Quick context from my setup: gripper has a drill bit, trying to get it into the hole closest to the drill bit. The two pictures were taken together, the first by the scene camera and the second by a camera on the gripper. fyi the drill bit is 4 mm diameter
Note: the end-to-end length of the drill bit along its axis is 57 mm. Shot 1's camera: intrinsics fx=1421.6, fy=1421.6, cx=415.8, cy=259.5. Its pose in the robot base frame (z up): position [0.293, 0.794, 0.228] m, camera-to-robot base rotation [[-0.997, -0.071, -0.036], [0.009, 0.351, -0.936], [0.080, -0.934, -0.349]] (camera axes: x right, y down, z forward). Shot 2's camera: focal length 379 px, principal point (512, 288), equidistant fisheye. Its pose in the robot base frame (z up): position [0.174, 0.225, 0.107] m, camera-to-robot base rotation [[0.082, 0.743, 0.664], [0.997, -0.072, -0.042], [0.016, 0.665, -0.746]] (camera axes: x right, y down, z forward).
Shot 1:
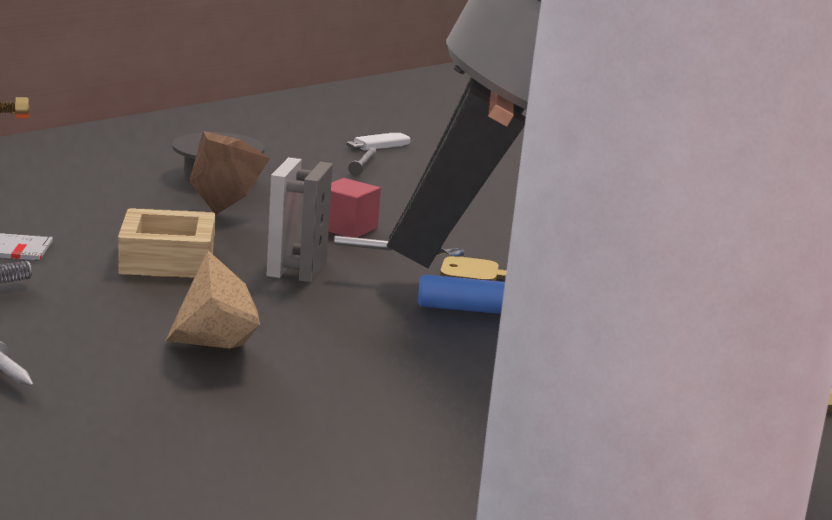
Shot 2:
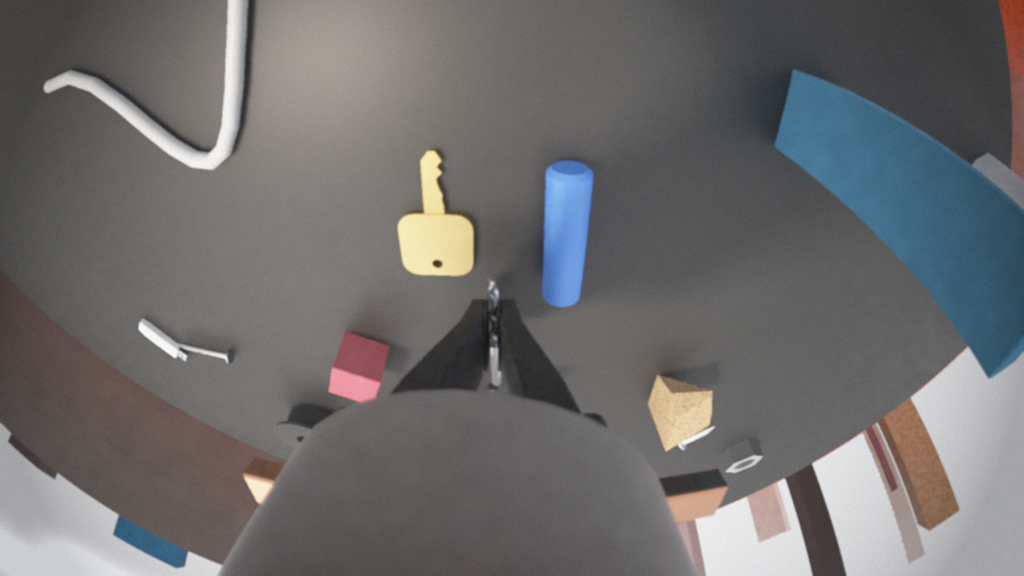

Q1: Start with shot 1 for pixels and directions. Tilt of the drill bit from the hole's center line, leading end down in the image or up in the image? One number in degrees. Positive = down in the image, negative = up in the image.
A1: +2

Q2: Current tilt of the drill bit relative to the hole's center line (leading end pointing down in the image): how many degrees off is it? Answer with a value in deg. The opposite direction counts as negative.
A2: +2

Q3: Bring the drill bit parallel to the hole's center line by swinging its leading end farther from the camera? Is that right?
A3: yes

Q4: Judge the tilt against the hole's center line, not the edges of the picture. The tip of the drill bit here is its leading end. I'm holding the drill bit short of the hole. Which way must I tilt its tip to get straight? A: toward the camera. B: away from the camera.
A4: B

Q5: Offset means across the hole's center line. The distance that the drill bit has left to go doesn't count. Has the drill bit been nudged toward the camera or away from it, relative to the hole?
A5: Toward it

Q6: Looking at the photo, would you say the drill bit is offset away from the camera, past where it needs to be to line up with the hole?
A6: No
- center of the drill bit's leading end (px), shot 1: (334, 240)
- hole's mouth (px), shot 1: (320, 241)
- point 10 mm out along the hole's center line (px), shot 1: (342, 244)
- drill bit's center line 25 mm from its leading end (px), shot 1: (390, 245)
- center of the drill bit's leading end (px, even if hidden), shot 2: (496, 382)
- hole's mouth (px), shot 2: (492, 386)
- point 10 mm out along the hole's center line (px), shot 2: (494, 373)
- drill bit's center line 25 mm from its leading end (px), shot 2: (494, 344)
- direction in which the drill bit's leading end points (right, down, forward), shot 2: [0.00, 0.75, 0.67]
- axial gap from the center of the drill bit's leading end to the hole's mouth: 0.63 cm
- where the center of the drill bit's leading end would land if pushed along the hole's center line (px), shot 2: (495, 390)
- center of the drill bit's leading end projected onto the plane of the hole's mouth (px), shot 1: (319, 238)
